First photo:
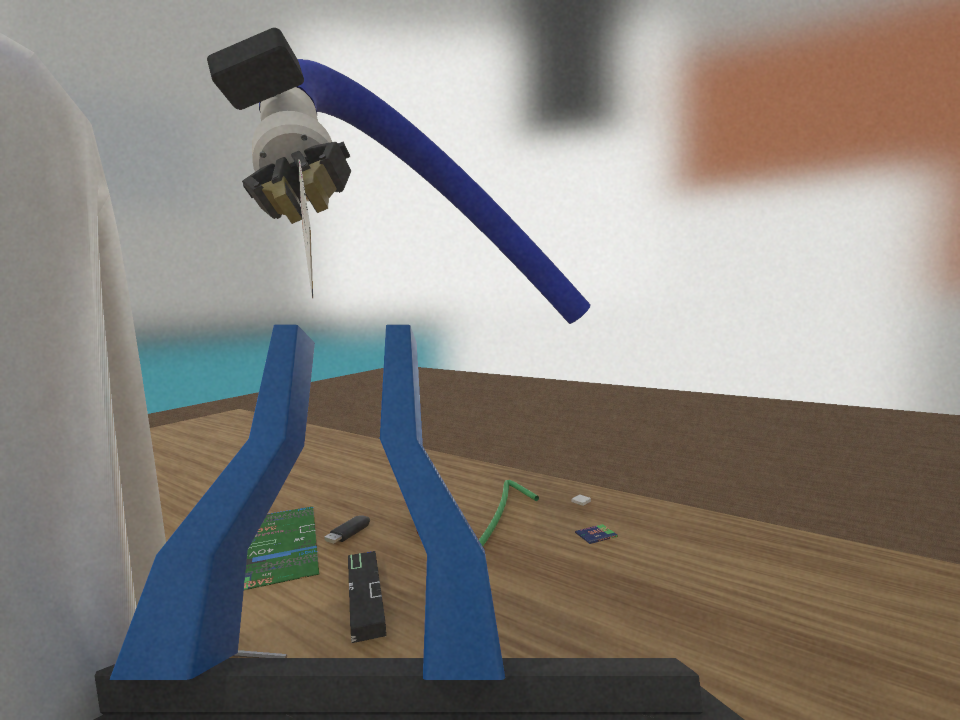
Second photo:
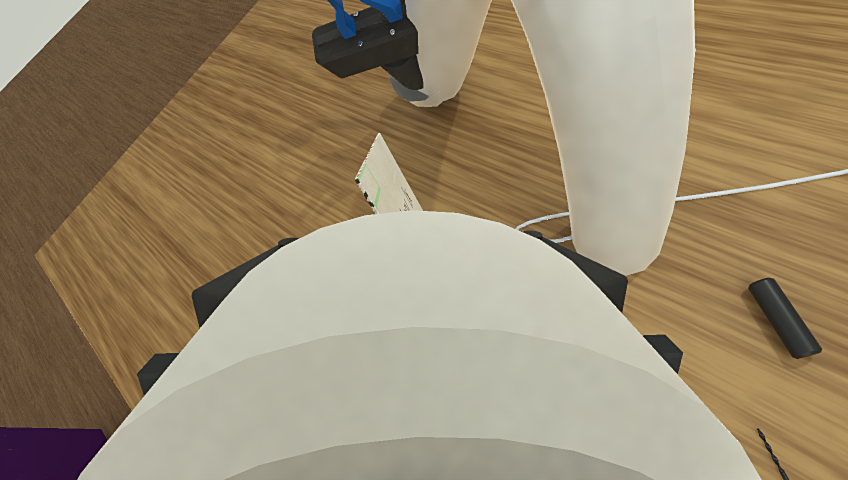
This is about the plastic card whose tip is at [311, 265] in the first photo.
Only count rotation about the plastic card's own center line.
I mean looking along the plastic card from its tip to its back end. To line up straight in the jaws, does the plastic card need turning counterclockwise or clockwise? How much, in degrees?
counterclockwise, 27°
